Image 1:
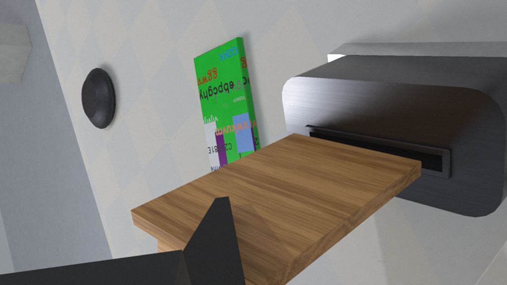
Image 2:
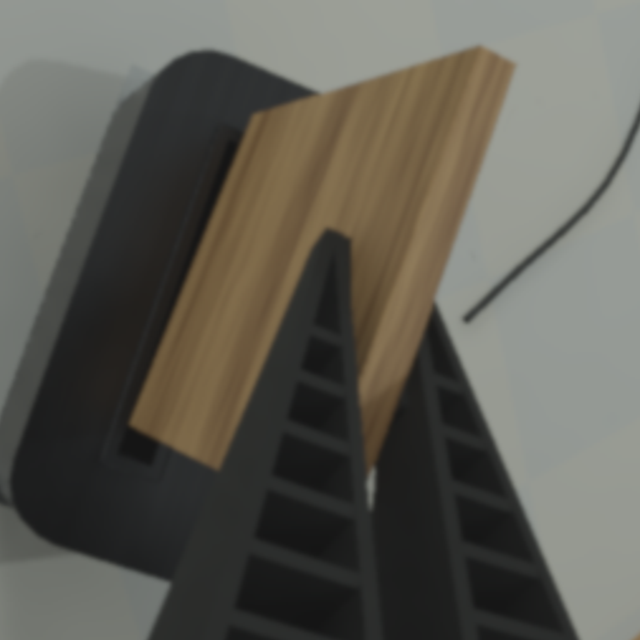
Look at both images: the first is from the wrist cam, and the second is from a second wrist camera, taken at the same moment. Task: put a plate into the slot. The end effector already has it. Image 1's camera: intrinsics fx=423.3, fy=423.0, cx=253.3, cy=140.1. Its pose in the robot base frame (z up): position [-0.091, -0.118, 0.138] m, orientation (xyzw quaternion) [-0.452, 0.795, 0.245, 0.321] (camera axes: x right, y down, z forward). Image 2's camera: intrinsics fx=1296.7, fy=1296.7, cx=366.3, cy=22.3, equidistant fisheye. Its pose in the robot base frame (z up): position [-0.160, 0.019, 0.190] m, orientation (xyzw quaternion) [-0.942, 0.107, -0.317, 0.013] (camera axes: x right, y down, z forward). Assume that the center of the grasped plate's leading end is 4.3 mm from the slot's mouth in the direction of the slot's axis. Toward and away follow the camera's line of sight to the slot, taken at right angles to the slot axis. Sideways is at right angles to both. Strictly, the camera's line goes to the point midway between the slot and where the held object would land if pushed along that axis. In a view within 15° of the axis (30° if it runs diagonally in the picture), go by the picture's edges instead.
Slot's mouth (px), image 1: (367, 149)
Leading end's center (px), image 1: (350, 151)
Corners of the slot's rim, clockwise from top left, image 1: (309, 131), (442, 155), (442, 172), (310, 144)
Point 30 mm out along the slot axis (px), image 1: (319, 182)
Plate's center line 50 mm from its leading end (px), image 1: (260, 204)
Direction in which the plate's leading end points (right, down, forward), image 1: [0.71, -0.32, 0.63]
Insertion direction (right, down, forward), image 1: [0.71, -0.37, 0.60]
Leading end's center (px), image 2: (205, 273)
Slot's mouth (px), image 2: (189, 301)
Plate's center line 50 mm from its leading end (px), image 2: (318, 278)
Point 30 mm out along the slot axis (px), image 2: (237, 300)
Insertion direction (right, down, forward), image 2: [-0.37, 0.21, 0.91]
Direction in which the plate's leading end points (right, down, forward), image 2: [-0.41, 0.17, 0.90]
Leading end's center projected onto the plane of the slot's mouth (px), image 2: (199, 274)
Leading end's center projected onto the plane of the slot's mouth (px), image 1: (356, 147)

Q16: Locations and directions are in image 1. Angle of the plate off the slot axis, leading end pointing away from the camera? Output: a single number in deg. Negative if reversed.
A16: 3

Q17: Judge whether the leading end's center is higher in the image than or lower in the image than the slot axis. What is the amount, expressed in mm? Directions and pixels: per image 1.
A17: Higher, 3.0 mm

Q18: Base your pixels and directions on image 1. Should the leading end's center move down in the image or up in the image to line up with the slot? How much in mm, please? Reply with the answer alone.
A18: Down, 3.0 mm

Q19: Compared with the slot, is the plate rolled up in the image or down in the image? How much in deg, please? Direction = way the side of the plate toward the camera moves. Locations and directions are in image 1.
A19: Down, 2 deg

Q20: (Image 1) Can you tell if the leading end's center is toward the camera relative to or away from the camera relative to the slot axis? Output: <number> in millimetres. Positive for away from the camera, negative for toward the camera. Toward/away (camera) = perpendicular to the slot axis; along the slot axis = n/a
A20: 3.9

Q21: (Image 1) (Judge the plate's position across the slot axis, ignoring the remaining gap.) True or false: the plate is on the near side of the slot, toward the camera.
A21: False

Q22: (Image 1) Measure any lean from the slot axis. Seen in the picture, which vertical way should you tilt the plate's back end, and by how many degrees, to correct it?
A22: Down, 2°

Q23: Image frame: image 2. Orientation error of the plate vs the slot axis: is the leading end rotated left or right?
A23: Left

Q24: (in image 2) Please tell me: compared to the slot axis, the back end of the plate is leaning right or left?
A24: Right

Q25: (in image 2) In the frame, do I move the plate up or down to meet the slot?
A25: down

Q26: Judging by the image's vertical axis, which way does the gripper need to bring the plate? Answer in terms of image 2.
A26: Down
